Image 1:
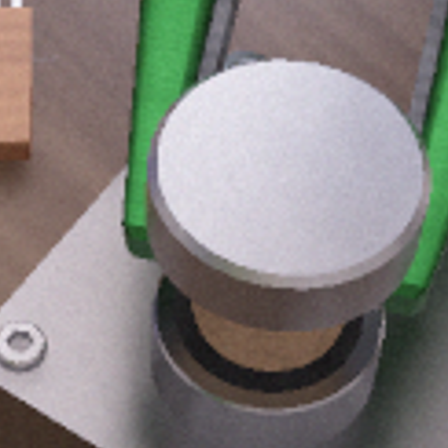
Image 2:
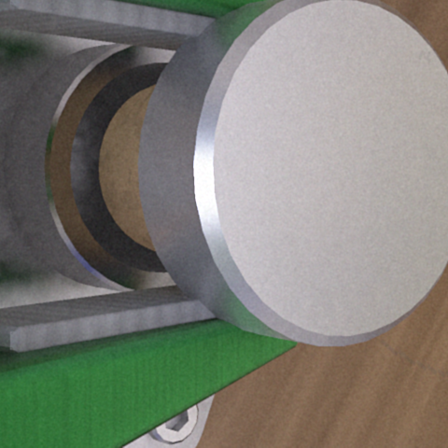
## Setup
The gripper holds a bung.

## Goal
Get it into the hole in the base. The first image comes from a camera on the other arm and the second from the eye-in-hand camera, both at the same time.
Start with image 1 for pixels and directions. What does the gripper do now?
It's lined up and straight, so guide it straight in.
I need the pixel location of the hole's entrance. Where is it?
[268, 311]
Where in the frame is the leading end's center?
[269, 306]
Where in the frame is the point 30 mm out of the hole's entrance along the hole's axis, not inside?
[287, 161]
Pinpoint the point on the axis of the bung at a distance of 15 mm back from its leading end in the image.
[279, 234]
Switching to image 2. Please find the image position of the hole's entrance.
[167, 167]
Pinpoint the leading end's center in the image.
[175, 167]
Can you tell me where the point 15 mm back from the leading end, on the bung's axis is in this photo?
[259, 167]
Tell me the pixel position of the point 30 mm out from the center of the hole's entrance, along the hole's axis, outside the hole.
[351, 171]
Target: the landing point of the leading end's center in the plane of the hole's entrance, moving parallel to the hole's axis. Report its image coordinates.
[168, 167]
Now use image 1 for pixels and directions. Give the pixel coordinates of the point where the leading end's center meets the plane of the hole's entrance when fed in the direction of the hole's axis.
[268, 312]
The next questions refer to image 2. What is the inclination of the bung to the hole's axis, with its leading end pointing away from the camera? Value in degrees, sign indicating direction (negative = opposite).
0
